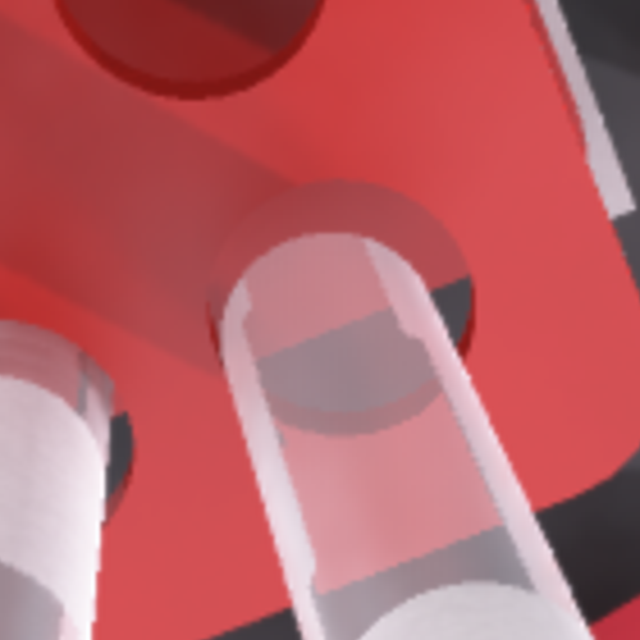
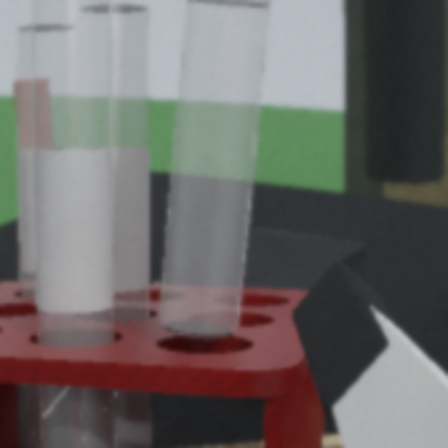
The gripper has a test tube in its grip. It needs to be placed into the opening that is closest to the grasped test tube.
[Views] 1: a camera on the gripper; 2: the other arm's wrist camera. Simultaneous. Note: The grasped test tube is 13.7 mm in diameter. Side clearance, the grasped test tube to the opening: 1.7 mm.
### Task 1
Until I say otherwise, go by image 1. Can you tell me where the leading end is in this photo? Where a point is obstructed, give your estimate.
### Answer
(327, 332)

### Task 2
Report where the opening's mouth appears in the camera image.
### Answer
(342, 310)

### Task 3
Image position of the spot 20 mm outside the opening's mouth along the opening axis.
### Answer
(352, 423)

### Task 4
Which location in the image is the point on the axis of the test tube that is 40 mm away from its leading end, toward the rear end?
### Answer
(422, 583)

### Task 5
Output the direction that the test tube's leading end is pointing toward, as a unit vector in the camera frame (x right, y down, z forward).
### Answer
[-0.21, -0.47, 0.86]

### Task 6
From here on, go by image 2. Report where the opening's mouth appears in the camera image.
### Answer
(205, 343)

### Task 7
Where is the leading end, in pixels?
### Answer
(198, 329)

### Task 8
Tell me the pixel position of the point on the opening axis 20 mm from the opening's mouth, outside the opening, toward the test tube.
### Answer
(205, 228)

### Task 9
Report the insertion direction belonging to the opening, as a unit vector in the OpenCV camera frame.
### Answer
[0.00, 0.96, 0.28]

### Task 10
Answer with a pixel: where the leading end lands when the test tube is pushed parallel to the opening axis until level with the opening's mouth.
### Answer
(198, 343)

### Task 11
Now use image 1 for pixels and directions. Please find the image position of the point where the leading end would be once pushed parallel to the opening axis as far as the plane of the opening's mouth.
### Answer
(326, 319)

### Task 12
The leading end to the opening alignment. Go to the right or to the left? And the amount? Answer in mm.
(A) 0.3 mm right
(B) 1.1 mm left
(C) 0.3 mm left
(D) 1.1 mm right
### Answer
D

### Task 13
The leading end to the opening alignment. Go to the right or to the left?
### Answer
right

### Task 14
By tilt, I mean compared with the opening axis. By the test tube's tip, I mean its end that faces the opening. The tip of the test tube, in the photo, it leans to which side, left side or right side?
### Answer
left

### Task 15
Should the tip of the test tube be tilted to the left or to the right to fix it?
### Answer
The tip should be tilted to the right.

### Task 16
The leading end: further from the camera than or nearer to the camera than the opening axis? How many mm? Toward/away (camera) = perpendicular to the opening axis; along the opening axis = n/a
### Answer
further, 0.5 mm

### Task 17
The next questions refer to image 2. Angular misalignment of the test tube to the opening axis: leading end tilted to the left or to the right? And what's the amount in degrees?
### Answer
left, 5 degrees

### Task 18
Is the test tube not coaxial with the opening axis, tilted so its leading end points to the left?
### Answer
yes

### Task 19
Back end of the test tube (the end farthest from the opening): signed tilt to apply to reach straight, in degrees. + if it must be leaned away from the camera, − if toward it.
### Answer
3°

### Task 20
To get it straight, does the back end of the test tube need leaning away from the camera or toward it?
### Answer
Away from the camera
